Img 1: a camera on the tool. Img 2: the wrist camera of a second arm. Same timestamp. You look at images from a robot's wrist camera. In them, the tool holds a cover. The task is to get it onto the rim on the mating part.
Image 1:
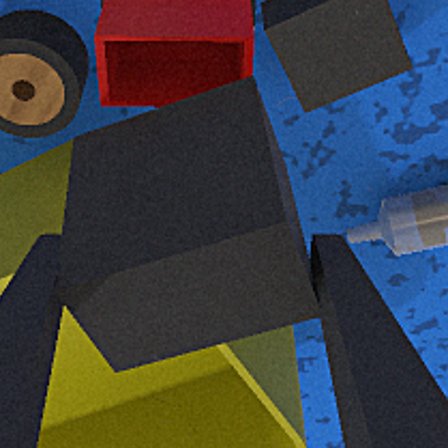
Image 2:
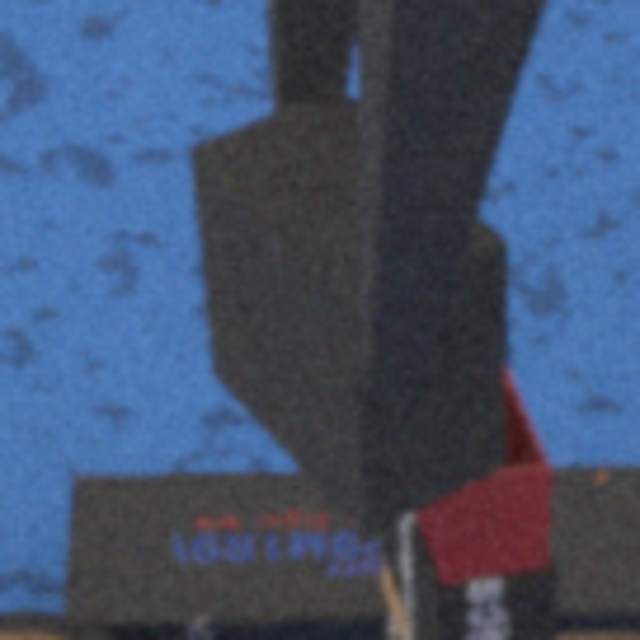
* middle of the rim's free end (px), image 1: (174, 73)
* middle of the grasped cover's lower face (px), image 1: (182, 149)
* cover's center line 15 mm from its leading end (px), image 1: (187, 220)
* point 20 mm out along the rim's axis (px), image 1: (167, 160)
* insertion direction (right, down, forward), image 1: [0.02, -0.61, 0.79]
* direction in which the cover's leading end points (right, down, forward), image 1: [-0.05, -0.64, 0.77]
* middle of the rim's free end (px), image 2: (470, 409)
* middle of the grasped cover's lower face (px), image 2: (357, 423)
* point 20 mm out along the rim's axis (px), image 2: (473, 246)
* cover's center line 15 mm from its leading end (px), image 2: (352, 309)
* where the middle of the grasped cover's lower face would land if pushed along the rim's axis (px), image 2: (357, 433)
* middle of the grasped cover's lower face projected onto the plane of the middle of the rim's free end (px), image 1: (182, 144)
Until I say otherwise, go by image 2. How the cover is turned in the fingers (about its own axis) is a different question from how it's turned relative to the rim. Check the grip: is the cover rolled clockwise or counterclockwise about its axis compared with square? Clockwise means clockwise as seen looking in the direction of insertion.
counterclockwise
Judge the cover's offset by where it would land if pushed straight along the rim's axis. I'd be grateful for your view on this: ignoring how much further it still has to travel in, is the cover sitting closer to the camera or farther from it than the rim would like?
closer
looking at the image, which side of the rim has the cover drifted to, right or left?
left
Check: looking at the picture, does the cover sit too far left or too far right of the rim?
Too far left
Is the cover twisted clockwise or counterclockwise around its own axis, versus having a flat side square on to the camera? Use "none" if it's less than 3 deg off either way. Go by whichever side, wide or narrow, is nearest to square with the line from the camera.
counterclockwise
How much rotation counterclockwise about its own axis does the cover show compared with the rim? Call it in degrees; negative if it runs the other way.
20
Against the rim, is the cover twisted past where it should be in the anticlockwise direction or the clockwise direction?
anticlockwise
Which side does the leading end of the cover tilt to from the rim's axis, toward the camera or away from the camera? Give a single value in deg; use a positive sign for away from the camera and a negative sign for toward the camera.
5
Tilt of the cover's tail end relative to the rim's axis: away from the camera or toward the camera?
toward
